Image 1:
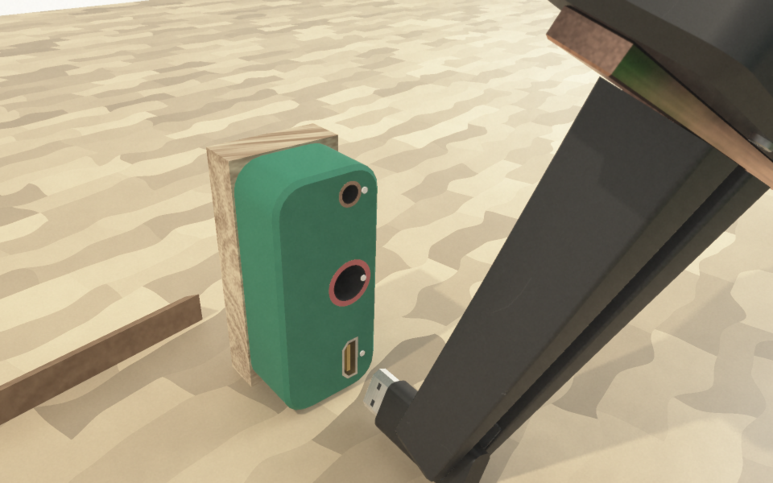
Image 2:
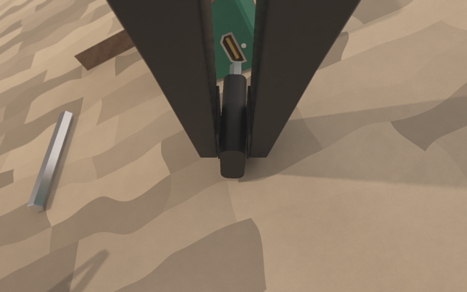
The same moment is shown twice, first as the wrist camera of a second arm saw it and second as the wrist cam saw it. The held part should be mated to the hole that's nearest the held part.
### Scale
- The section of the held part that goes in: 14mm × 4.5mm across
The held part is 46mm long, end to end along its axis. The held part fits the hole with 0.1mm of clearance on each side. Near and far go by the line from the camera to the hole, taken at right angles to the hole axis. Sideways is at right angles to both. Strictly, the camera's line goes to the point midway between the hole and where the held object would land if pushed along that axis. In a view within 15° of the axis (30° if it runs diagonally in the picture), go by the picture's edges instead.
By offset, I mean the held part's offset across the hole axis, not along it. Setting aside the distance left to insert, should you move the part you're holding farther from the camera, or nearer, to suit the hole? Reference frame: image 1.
Nearer

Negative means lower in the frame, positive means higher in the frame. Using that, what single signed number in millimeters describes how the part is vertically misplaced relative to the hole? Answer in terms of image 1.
-2.1 mm

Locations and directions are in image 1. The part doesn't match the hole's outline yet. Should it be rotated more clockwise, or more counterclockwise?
It should be rotated more counterclockwise.
